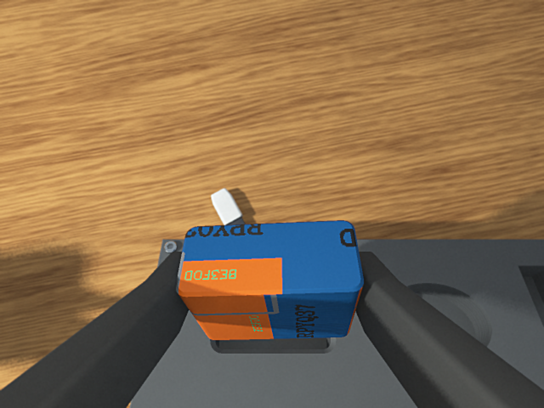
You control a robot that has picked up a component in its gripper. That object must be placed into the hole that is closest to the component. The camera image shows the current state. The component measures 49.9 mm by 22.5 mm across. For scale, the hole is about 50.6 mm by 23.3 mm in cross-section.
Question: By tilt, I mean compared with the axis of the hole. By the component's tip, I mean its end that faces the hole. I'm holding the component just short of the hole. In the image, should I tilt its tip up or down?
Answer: Up

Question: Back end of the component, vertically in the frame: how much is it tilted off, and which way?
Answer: 4.9°, up

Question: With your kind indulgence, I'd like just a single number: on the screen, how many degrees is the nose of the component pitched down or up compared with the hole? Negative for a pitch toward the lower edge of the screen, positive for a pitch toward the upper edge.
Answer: -4.9°

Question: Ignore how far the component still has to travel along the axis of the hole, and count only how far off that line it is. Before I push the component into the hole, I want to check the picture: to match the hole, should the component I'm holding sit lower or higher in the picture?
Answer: higher

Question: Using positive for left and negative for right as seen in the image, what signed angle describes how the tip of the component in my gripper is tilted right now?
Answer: -4.4°

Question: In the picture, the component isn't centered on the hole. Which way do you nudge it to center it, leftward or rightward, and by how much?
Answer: Leftward, 1.4 mm

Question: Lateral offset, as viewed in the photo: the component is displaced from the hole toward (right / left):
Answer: Right

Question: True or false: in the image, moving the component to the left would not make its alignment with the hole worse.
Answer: True
